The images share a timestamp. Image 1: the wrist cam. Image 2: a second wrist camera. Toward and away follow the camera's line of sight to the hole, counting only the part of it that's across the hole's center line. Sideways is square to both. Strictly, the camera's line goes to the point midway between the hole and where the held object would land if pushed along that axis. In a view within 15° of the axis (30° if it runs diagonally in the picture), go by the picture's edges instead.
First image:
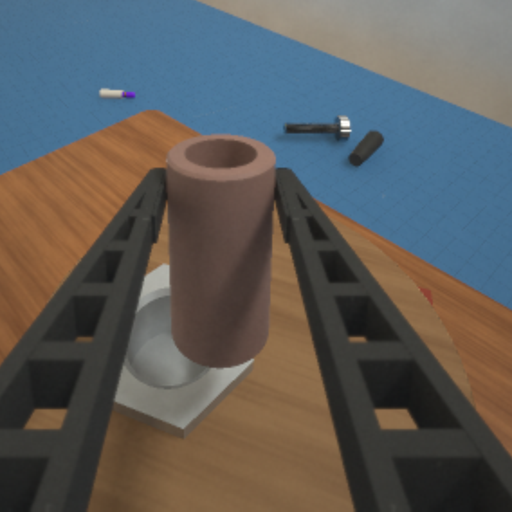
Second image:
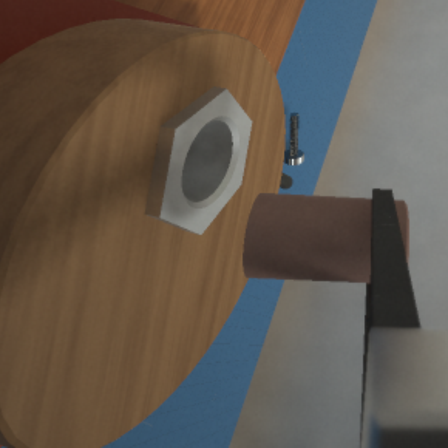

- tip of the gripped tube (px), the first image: (220, 325)
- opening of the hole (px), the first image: (172, 332)
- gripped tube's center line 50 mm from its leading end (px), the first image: (220, 163)
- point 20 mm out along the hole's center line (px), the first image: (170, 293)
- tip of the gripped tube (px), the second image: (255, 233)
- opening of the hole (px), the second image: (214, 161)
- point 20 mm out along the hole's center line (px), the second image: (260, 171)
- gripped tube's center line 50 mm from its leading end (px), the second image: (396, 240)
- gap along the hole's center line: 26 mm
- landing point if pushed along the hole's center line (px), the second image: (189, 217)
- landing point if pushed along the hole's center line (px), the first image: (217, 378)

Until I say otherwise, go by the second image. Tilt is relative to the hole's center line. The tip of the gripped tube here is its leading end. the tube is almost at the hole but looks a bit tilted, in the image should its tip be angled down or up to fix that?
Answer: its tip should be angled up.

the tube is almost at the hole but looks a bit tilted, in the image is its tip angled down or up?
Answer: its tip is angled down.

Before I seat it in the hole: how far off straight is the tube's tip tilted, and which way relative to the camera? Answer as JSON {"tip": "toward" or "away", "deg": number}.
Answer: {"tip": "toward", "deg": 9}

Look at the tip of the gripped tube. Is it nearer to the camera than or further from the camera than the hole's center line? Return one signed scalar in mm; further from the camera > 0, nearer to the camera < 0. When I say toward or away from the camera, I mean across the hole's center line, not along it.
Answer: -2

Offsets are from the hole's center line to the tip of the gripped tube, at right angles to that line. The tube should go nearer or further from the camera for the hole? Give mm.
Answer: Further, 2 mm.
